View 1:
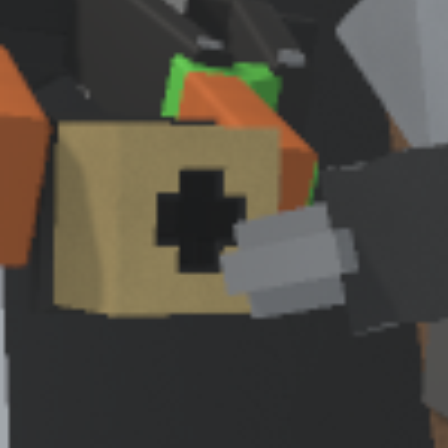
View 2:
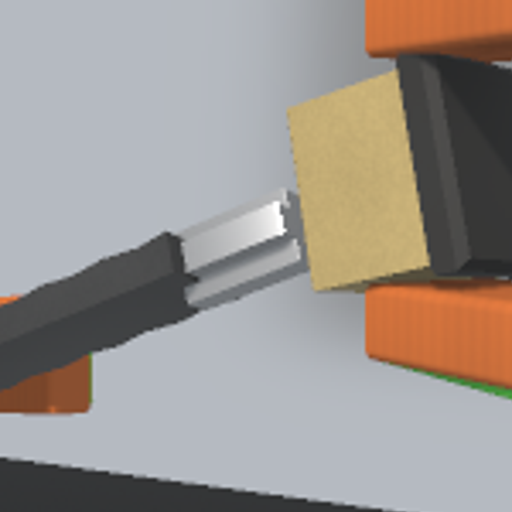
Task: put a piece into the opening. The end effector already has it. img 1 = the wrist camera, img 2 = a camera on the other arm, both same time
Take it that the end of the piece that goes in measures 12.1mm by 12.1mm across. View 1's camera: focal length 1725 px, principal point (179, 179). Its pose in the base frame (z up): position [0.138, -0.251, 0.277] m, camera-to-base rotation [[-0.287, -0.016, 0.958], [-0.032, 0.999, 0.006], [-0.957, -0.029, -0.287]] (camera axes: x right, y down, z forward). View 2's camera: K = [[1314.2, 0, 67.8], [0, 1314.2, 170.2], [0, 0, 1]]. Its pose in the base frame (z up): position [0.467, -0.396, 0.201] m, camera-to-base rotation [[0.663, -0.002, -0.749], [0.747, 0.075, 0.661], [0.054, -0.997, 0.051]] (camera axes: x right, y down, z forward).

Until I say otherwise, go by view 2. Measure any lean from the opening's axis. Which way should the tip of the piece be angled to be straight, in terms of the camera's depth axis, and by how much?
Toward the camera, 13°
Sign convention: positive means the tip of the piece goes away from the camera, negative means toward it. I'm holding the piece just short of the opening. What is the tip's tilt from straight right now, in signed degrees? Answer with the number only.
13
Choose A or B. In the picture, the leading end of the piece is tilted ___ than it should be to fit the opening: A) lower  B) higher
B
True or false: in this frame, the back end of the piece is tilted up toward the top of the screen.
False
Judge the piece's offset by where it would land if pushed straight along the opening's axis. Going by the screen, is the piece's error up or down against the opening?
The error is down on the screen.
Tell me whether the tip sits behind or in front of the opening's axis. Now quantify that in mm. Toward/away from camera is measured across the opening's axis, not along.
5 mm behind
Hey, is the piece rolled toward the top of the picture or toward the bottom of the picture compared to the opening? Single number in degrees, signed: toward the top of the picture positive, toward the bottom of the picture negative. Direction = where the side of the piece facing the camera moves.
8
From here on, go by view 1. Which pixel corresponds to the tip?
(257, 268)
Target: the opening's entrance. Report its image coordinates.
(201, 220)
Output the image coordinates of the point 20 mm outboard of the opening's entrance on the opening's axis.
(286, 226)
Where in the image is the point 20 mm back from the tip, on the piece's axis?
(371, 245)
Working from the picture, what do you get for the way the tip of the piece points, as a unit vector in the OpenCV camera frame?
[-0.64, 0.18, 0.75]
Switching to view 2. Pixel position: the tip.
(300, 227)
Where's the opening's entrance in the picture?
(354, 204)
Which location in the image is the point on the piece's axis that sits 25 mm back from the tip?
(166, 281)
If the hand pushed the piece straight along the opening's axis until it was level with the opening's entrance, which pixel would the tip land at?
(377, 206)
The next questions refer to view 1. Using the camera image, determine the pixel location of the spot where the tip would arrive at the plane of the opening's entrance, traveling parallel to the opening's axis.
(199, 261)
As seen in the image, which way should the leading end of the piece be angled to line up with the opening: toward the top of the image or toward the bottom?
top
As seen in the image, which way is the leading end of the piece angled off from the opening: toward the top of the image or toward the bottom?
bottom
